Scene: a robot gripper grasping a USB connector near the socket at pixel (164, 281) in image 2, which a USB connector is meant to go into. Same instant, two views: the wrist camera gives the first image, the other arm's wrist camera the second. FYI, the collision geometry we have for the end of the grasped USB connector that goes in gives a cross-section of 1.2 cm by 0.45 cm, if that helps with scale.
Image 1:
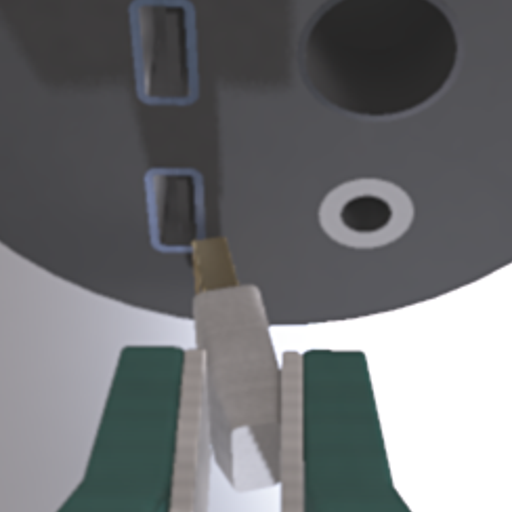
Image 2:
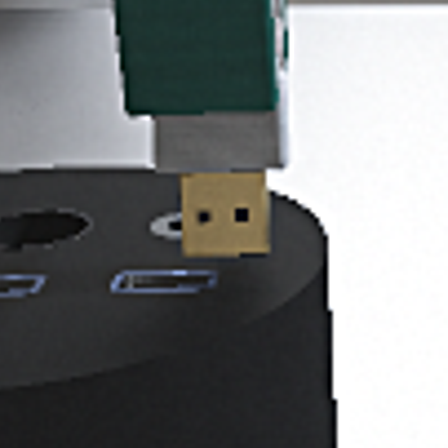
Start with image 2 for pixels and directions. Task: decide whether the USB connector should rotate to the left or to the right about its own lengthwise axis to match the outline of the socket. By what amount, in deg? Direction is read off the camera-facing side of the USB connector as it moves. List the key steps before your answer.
Across its tip, its midline runs from [185, 255] to [268, 253]
Matched to the socket, that would run from [185, 255] to [268, 253]
So it's rolled about 0°
Final answer: 0°
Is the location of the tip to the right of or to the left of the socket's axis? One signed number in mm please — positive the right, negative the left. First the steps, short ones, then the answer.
Tip at [226, 254], socket at [164, 281]
Gap along the axis ≈ 2.2 mm
Pushed straight in, it lands at [227, 268]
Its miss has a component of 64.0 px to the right
Scale that way ≈ 7.04 px/mm
Offset = 64.0 / 7.04 = 9.1 mm
Final answer: 9.1
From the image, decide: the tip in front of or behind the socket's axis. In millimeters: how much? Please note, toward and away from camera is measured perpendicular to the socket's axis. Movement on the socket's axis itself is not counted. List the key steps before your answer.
Image 2: tip at [226, 254], socket at [164, 281]
Image 1: tip at [210, 269], socket at [176, 211]
Let g be the gap along the axis, d the offset away from image 2's camera, and s the offset to the right in image 2
s ≈ 9.1 mm
In image 2 it looks 3.1 mm out along the axis: 0.94 g + 0.35 d - 0.01 s = 3.1
In image 1 it looks 5.5 mm across the axis (right is positive): 0.96 d + 0.29 s = 5.5
Solving: g = 2.3 mm, d = 3.0 mm
Final answer: 3.0 mm behind
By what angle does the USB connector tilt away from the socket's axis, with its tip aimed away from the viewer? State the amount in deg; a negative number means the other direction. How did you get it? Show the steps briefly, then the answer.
If it were straight, the USB connector would be seen about 71° from end-on
It's seen about 84° from end-on
Its tail end leans 84 - 71 = 13° away from the viewer, so its tip points toward the viewer
Final answer: -13
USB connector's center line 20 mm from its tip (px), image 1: [238, 385]
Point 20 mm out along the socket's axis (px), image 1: [162, 326]
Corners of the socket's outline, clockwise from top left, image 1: [153, 174], [194, 174], [197, 246], [159, 245]
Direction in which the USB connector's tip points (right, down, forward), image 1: [-0.20, -0.66, 0.73]
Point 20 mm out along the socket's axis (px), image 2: [152, 144]
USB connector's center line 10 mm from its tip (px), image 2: [223, 184]
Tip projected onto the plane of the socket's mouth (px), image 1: [211, 257]
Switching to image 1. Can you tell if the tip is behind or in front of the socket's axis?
Behind
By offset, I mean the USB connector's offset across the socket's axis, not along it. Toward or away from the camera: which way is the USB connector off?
Away from the camera
